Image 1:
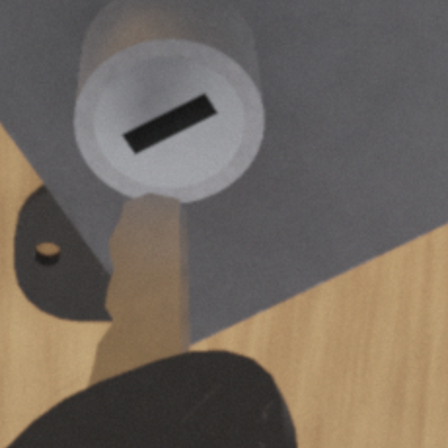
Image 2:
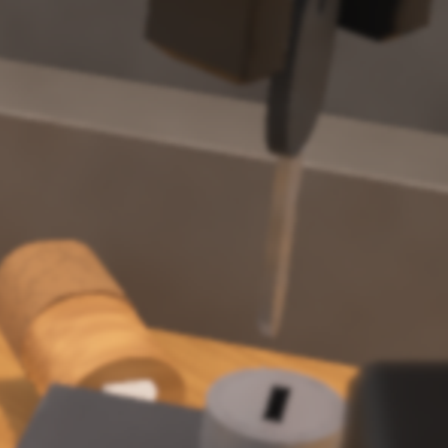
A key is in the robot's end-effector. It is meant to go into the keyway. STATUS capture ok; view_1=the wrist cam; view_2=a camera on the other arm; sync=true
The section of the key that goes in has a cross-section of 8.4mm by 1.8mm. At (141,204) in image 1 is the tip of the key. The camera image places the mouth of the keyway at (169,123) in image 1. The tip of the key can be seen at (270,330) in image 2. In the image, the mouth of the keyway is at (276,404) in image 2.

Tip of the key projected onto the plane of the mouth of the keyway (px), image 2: (263,383)
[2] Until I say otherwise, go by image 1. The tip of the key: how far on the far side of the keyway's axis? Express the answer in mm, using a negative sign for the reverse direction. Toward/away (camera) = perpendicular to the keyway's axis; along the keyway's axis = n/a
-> 4.4
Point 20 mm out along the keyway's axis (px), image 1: (170,242)
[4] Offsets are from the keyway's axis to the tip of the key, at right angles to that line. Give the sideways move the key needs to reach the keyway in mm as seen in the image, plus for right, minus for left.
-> +2.6 mm
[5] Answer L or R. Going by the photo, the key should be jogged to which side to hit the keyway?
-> R
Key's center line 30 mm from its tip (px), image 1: (134,424)
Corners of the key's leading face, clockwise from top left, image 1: (124,201), (149,192), (157,207), (132,217)
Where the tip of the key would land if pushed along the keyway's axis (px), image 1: (142,162)
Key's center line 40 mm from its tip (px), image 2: (306,34)
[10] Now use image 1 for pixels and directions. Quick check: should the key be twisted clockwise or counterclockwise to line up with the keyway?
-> counterclockwise
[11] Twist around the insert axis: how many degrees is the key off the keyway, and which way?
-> 5.9°, clockwise
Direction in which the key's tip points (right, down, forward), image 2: [-0.12, 0.97, 0.21]
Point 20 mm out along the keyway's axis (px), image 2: (295,257)
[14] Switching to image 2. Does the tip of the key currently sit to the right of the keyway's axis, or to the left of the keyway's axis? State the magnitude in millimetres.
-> Left, 2.0 mm
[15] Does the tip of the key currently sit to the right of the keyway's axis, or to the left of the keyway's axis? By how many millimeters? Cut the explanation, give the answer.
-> Left, 2.0 mm
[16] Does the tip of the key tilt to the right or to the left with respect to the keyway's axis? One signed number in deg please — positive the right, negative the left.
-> 0.0
